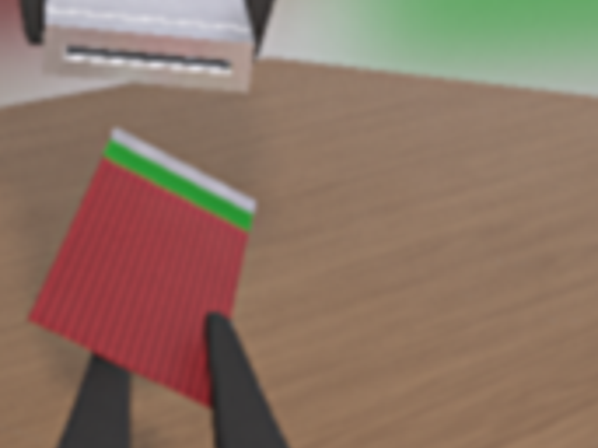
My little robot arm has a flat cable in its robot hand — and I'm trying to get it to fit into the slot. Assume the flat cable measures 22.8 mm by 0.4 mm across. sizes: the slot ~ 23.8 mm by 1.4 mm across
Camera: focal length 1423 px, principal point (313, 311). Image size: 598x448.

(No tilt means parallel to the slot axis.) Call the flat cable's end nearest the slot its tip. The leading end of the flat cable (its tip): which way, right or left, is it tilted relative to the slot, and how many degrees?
Right, 10.6°

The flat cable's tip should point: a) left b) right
a

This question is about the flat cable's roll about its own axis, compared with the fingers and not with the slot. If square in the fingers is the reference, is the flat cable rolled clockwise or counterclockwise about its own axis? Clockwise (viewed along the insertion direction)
clockwise

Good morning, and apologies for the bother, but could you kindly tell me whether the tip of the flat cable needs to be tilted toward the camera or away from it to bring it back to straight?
Toward

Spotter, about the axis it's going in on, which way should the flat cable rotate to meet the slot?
Counterclockwise

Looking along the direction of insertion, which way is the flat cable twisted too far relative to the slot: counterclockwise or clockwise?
clockwise

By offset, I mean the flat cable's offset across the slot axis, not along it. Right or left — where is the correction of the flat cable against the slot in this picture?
Left

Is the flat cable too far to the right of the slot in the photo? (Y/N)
Y

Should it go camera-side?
Yes.

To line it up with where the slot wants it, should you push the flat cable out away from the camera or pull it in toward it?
Pull in
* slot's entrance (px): (149, 58)
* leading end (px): (185, 166)
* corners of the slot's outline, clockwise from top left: (66, 46), (230, 61), (229, 70), (65, 56)
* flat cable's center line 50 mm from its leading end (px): (128, 341)
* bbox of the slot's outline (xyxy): [65, 46, 230, 70]
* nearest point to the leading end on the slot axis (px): (152, 87)
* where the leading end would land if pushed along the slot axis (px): (181, 135)
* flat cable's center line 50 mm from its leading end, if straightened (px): (212, 366)
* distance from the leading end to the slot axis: 13.3 mm
